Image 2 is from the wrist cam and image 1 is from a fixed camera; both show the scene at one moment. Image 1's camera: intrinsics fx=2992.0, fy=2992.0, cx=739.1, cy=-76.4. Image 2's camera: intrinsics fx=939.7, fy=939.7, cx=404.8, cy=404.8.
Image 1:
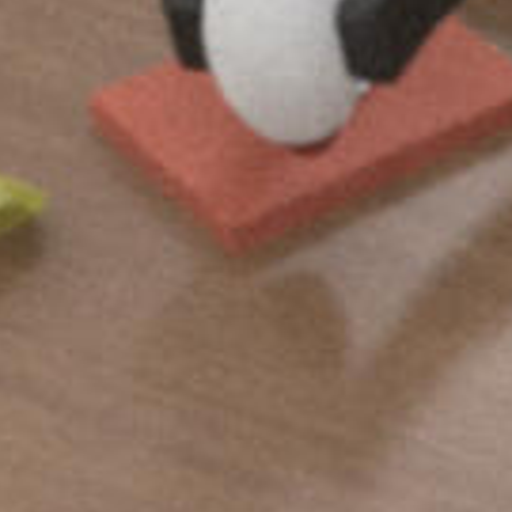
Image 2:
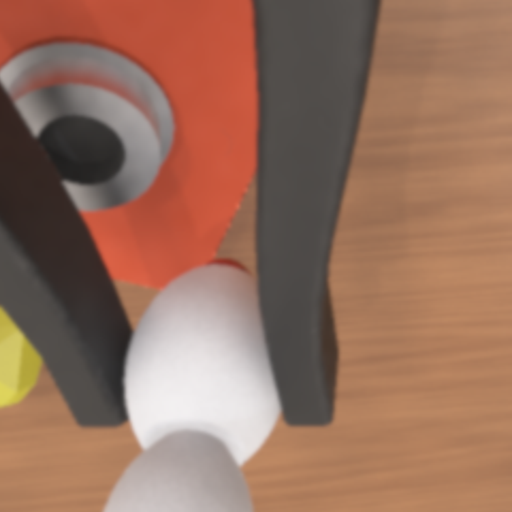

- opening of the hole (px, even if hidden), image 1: (298, 34)
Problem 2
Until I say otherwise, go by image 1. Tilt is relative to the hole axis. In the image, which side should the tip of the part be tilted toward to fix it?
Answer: Left
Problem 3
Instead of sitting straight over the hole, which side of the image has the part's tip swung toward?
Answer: Right
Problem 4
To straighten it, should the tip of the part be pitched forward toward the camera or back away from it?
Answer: The tip should be pitched back away from the camera.
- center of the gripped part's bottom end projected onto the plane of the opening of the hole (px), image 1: (313, 148)
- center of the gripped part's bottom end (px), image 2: (227, 273)
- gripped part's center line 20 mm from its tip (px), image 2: (210, 365)
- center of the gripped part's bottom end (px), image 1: (313, 144)
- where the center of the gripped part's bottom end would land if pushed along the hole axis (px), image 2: (227, 270)
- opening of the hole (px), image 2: (81, 151)
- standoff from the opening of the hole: 1 mm
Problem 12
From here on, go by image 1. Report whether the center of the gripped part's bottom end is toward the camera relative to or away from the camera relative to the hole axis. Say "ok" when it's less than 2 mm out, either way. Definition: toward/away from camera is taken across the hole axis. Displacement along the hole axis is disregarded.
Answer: toward
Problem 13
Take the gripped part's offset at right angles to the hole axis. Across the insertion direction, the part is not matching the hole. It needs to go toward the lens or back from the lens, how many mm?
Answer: Back from the lens, 32 mm.
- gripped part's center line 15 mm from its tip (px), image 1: (293, 67)
